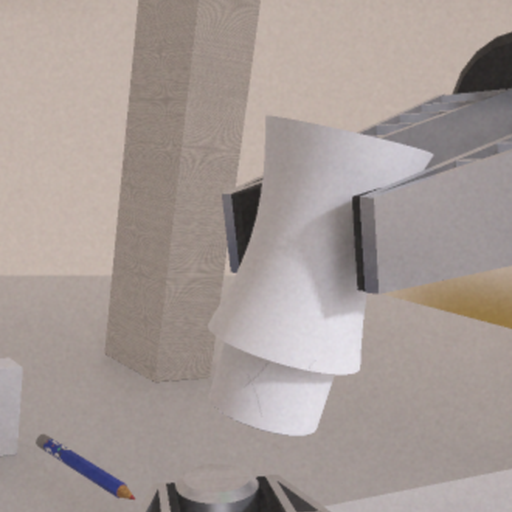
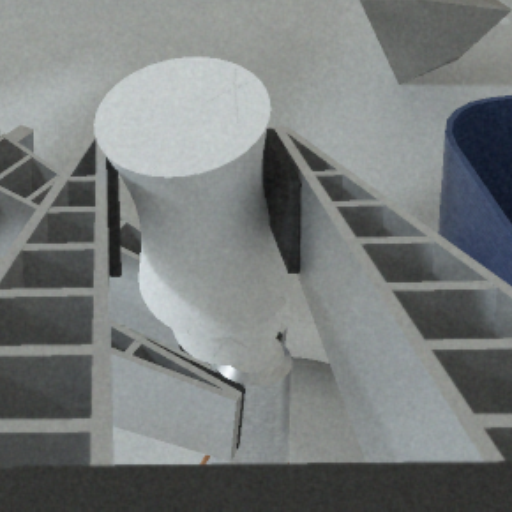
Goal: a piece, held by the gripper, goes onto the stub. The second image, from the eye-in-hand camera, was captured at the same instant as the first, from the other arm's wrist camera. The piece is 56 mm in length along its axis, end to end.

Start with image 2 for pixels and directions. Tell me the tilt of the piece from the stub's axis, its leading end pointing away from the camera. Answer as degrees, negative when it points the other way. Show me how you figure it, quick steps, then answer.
If it were straight, the piece would be seen about 52° from end-on
It's seen about 37° from end-on
Its tail end leans 52 - 37 = 15° nearer to the camera, so its leading end points further from the camera
Answer: 15
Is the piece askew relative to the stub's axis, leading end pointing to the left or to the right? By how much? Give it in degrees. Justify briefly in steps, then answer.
Leading end at (225, 316)
50 mm back along its center line: (186, 139)
If it were straight, that would be at (228, 97)
The difference has a component of 38.8 px to the left
At about 5.48 px/mm, that's 38.8 / 5.48 = 7.1 mm
Its tail end leans asin(7.1 / 50) = 8° that way, so its leading end points to the right
Answer: Right, 8°
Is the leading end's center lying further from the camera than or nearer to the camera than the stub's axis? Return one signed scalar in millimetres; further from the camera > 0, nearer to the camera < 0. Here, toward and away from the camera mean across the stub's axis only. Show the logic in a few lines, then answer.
Image 2: leading end at (225, 316), stub at (251, 350)
Image 1: leading end at (261, 412), stub at (216, 477)
Let g be the gap along the axis, d the offset away from image 2's camera, and s the offset to the right in image 2
s ≈ -5.4 mm
In image 2 it looks 5.9 mm out along the axis: 0.77 g + 0.64 d + 0.01 s = 5.9
In image 1 it looks 13.0 mm out along the axis: 0.9 g - 0.21 d + 0.37 s = 13.0
Solving: g = 14.7 mm, d = -8.4 mm
Answer: -8.4
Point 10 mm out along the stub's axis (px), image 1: (214, 433)
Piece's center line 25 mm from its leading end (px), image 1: (297, 296)
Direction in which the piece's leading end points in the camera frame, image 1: [-0.22, 0.93, 0.29]
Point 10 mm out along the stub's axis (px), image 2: (251, 312)
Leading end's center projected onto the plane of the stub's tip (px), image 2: (224, 374)
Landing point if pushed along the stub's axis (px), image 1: (263, 477)
